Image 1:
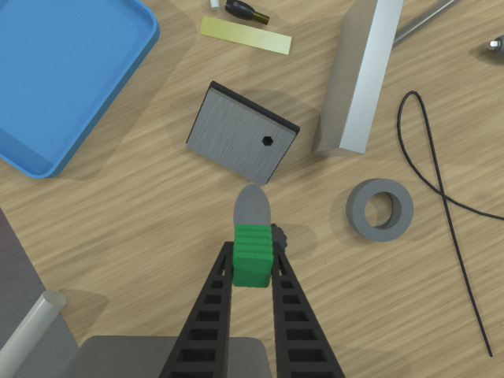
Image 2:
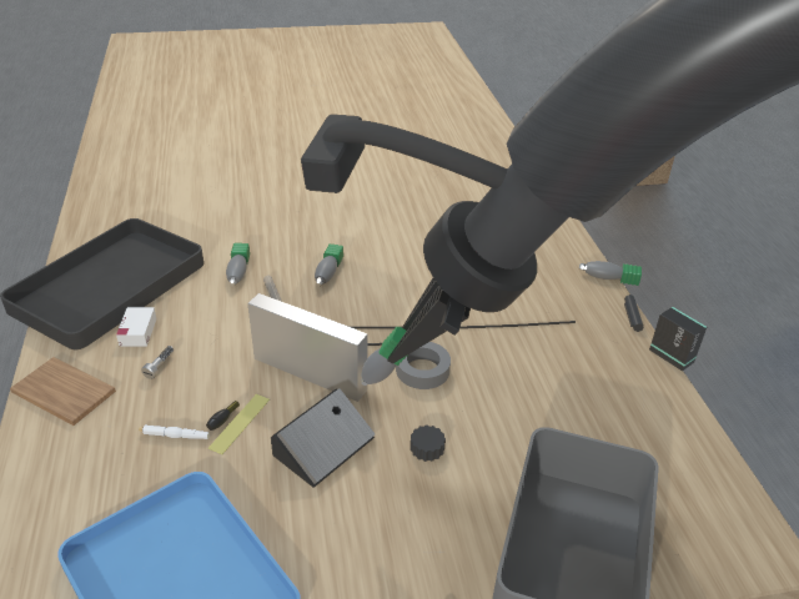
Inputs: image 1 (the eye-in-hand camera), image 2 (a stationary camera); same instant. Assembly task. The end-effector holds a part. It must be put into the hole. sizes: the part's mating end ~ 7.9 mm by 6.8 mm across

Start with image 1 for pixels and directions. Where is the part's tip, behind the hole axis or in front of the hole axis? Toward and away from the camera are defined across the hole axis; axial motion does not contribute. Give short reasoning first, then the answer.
Image 1: tip at (252,185), hole at (267,141)
Image 2: tip at (364,382), hole at (336,410)
Let g be the gap along the axis, d the offset away from image 1's camera, and s the offset to the right in image 1
s ≈ -1.3 mm
In image 1 it looks 27.8 mm out along the axis: 0.43 g + 0.9 d + 0.01 s = 27.8
In image 2 it looks -1.8 mm across the axis (down is positive): 0.99 d - 0.13 s = -1.8
Solving: g = 68.8 mm, d = -2.0 mm
Answer: in front

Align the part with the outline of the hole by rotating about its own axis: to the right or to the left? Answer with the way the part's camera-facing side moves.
right
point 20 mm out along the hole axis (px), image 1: (264,152)
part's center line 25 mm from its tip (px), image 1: (252,210)
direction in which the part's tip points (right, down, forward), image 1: [0.00, -0.54, 0.84]
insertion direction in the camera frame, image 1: [0.16, -0.53, 0.83]
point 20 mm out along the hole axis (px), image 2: (344,403)
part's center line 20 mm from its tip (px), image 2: (375,370)
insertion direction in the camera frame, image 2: [-0.43, 0.44, 0.79]
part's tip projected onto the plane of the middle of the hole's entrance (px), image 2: (334,410)
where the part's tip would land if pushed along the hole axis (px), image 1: (266,138)
